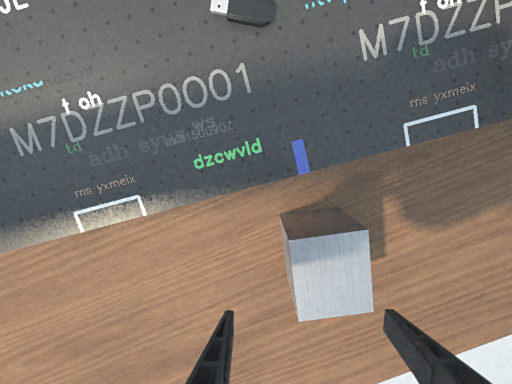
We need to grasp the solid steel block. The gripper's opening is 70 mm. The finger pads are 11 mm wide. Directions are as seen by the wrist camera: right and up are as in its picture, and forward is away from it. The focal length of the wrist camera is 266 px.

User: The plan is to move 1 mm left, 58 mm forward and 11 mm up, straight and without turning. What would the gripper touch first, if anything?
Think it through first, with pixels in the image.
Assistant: Path of the gripper's tip: [309, 320] to [290, 262]
Height above the table: 102 mm to 43 mm
After 44 mm, a finger hits the solid steel block at [349, 281].
Answer: The solid steel block

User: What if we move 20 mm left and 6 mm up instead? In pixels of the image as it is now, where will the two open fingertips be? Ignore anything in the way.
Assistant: [191, 308] and [340, 307]
